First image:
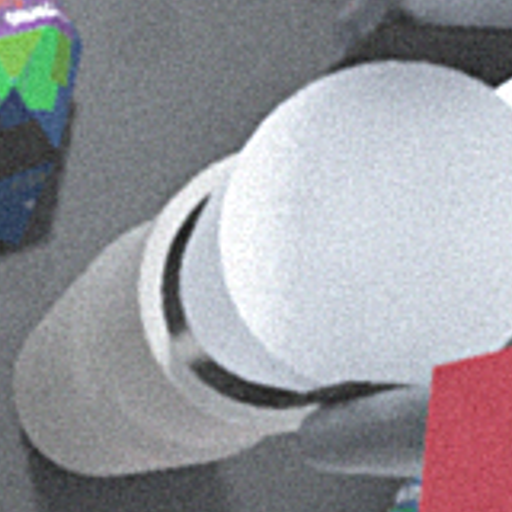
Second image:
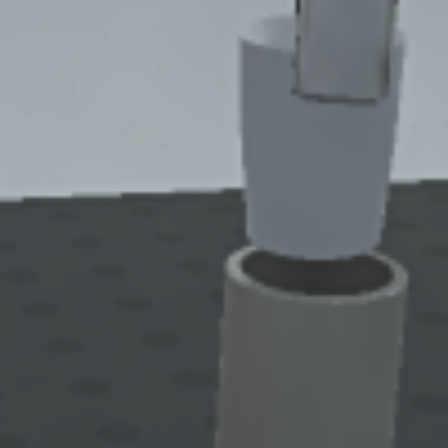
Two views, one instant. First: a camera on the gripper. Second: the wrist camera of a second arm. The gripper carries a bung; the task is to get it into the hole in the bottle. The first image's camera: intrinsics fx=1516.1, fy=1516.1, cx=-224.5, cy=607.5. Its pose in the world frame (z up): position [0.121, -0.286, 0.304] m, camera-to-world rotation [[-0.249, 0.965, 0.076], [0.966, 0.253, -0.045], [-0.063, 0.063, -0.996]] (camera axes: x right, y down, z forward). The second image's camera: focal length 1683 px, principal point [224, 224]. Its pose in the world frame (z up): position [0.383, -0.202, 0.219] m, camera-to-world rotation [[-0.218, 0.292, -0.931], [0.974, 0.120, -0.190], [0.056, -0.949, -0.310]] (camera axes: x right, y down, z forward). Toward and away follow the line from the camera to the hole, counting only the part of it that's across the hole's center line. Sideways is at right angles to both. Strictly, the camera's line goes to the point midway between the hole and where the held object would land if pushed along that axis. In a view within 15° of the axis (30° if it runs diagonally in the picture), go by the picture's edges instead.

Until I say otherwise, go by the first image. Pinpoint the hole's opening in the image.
[282, 288]
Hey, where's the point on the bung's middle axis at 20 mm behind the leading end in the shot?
[333, 256]
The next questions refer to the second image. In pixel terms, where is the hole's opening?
[317, 268]
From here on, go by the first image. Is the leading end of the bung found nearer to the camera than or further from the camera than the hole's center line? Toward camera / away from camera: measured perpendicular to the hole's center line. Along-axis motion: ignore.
Nearer
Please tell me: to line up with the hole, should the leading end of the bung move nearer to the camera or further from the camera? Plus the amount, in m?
0.0009 m further
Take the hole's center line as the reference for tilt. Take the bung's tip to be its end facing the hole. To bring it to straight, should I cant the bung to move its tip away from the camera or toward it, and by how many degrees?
Tip toward the camera, 2.8°
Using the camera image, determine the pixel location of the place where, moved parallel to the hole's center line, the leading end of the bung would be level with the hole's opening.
[273, 287]
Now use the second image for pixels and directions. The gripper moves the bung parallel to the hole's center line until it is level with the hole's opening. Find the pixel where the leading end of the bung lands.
[311, 268]
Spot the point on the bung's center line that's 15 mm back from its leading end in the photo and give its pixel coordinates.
[317, 160]
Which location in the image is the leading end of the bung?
[313, 235]
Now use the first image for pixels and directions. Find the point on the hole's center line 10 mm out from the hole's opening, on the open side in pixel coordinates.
[306, 275]
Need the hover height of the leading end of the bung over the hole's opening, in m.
0.0067
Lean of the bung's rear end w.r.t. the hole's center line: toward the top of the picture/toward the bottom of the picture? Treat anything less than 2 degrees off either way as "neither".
neither
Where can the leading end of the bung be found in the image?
[288, 278]
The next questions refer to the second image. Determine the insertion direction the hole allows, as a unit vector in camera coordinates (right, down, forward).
[-0.06, 0.95, 0.31]
